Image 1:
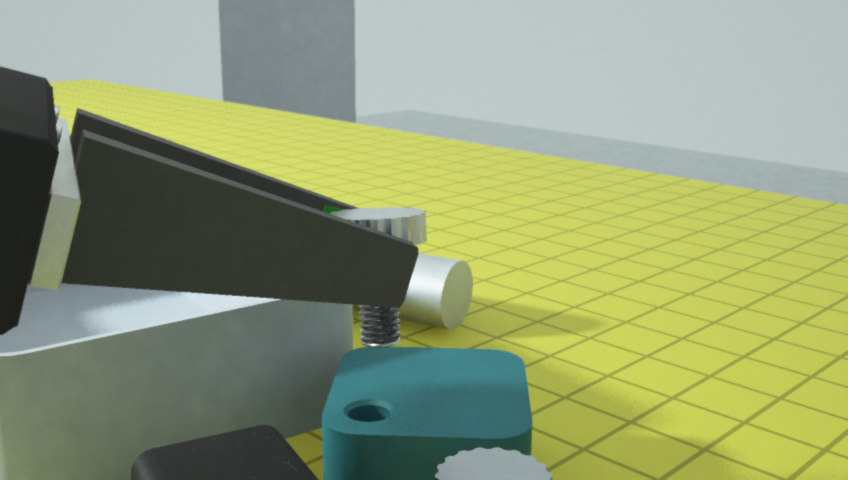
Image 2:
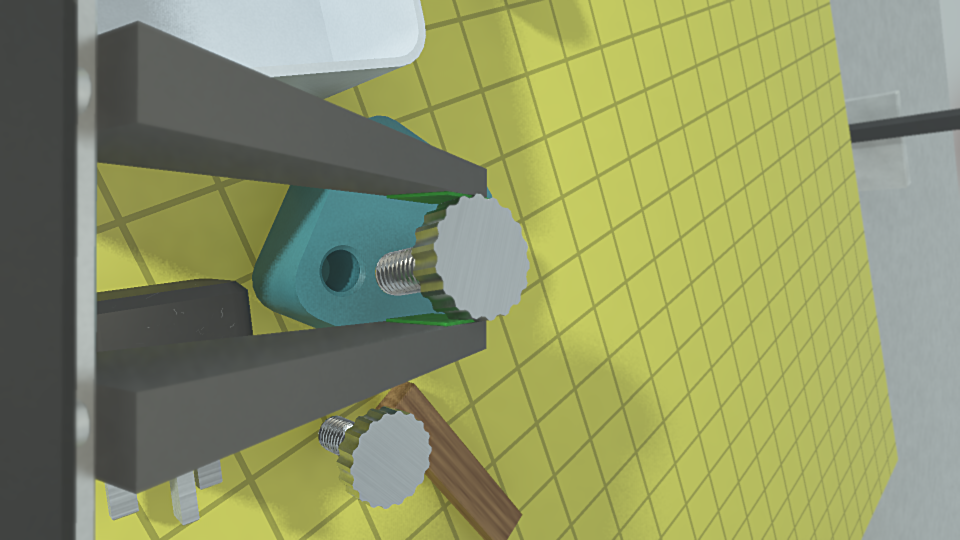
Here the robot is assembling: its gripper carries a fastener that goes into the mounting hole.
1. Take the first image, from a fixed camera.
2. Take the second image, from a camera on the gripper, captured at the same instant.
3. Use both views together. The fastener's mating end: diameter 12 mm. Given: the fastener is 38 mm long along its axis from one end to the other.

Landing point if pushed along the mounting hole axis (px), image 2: (353, 272)
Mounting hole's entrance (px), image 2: (343, 271)
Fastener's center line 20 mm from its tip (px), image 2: (437, 265)
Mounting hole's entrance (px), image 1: (369, 410)
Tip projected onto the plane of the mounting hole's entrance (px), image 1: (380, 409)

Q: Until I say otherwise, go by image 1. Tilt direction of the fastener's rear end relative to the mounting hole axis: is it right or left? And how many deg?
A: 2 degrees left

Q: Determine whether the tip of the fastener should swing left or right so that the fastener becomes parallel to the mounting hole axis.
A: Left

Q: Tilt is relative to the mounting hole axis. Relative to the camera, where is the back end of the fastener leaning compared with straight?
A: Away from the camera

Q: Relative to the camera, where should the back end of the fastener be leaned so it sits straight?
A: Toward the camera

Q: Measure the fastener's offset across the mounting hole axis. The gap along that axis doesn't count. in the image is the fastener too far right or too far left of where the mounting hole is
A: too far right

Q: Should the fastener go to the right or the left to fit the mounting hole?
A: It should go to the left.
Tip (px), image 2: (392, 274)
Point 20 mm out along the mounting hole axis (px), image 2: (379, 272)

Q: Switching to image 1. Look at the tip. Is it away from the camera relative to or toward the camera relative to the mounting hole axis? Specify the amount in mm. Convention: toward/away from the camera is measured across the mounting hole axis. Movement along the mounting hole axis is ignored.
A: 0.5 mm away
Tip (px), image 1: (380, 342)
